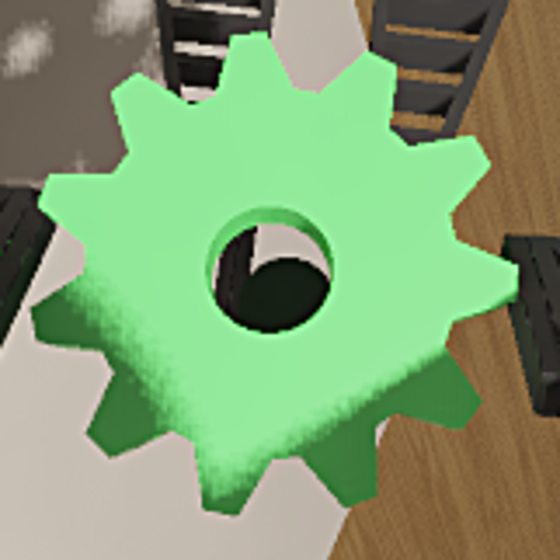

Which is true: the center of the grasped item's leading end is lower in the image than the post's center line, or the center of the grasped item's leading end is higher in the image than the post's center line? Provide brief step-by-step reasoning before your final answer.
Leading end at (271, 281), post at (287, 306)
Gap along the axis ≈ 12.9 mm
Pushed straight on, it lands at (271, 291)
Its miss has a component of 15.2 px toward the top of the picture
Scale that way ≈ 8.64 px/mm
Offset = 15.2 / 8.64 = 1.8 mm
Answer: higher
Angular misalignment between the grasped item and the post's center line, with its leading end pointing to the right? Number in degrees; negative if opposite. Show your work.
Leading end at (271, 281)
10 mm back along its center line: (270, 271)
If it were straight, that would be at (271, 272)
The difference has a component of 1.1 px to the left
At about 10.26 px/mm, that's 1.1 / 10.26 = 0.1 mm
Its tail end leans asin(0.1 / 10) = 1° that way, so its leading end points to the right
Answer: 1
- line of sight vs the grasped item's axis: 6°
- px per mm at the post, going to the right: 8.7
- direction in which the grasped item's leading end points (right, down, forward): [0.05, 0.14, 0.99]
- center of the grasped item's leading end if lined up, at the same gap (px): (289, 298)
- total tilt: 1°
